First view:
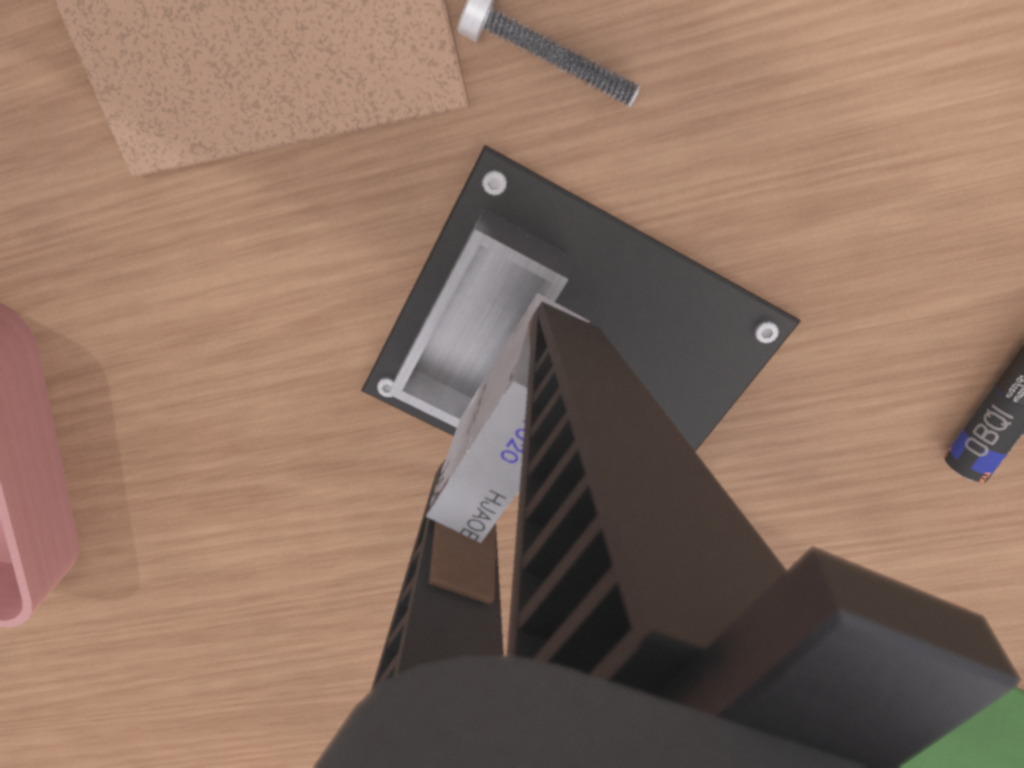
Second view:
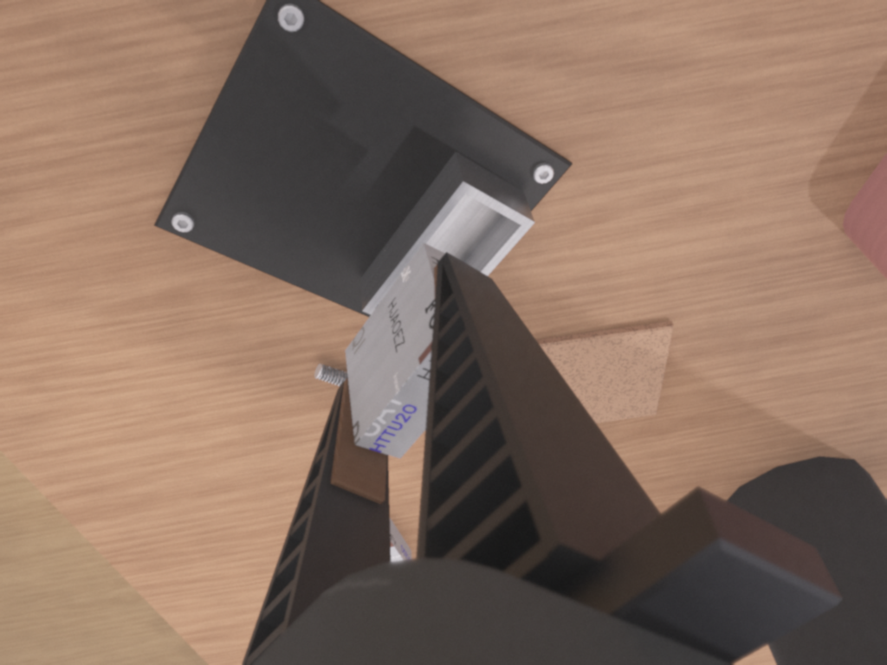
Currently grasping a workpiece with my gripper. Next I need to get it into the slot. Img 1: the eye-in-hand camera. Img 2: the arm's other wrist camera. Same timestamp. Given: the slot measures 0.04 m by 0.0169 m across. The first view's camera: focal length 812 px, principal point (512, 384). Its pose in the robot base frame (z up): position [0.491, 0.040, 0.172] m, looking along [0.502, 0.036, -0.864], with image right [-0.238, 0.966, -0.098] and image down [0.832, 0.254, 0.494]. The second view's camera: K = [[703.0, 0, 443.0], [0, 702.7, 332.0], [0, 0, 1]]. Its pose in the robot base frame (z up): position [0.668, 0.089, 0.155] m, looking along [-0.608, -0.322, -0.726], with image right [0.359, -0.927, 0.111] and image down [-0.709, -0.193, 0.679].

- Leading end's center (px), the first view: (521, 372)
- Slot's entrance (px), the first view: (473, 339)
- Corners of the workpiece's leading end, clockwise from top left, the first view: (537, 292), (589, 321), (507, 442), (460, 418)
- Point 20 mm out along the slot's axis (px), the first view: (459, 385)
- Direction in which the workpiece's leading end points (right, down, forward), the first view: [0.15, -0.54, 0.82]
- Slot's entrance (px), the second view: (445, 268)
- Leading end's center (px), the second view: (402, 307)
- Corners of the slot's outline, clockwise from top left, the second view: (465, 193), (521, 225), (428, 331), (374, 308)
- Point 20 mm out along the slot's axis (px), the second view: (455, 321)
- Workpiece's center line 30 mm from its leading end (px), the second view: (422, 397)
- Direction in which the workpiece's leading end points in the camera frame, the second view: [-0.17, -0.63, 0.76]
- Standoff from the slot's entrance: 14.7 mm
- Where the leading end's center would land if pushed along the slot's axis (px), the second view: (398, 268)
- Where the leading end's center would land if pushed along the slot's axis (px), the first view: (527, 339)
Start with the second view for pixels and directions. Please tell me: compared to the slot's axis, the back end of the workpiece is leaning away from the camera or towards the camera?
Towards
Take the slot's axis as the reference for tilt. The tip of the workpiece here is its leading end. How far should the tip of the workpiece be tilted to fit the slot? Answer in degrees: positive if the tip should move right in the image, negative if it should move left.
+4°
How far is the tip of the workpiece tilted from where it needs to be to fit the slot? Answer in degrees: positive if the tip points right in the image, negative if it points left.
-4°
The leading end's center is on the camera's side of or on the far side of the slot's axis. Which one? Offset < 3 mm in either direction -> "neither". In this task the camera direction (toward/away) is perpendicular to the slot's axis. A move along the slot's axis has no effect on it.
neither
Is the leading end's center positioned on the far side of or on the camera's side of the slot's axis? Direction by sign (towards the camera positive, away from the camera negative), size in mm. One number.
1.9
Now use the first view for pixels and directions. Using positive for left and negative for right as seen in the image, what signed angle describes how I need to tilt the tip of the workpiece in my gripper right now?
2°
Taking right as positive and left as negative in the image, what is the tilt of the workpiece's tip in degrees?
2°
